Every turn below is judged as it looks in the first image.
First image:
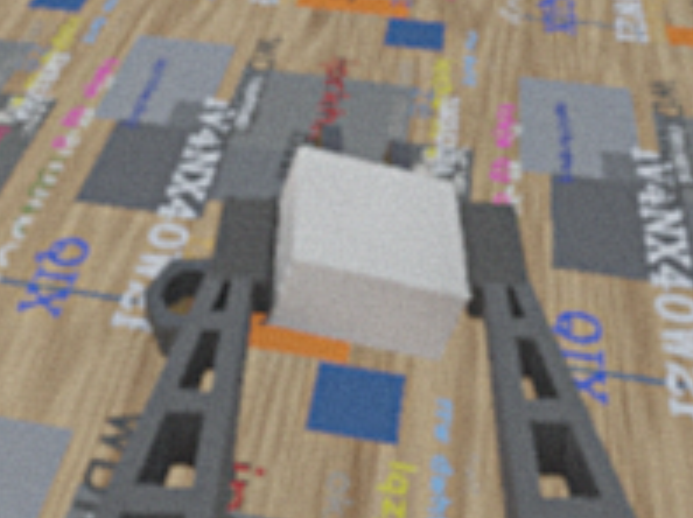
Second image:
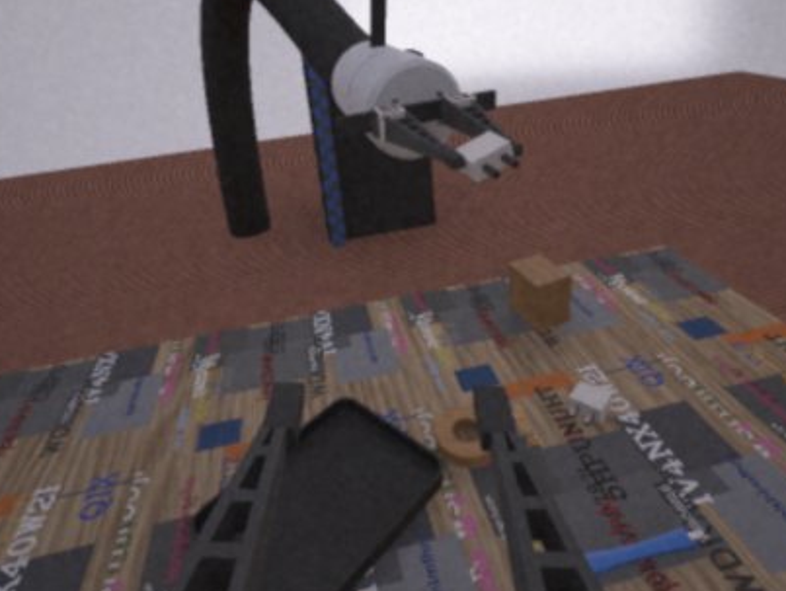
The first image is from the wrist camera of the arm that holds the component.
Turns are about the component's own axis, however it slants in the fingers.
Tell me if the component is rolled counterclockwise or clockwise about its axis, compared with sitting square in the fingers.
clockwise

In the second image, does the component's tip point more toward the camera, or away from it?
toward

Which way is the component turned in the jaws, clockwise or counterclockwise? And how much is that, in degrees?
clockwise, 17°
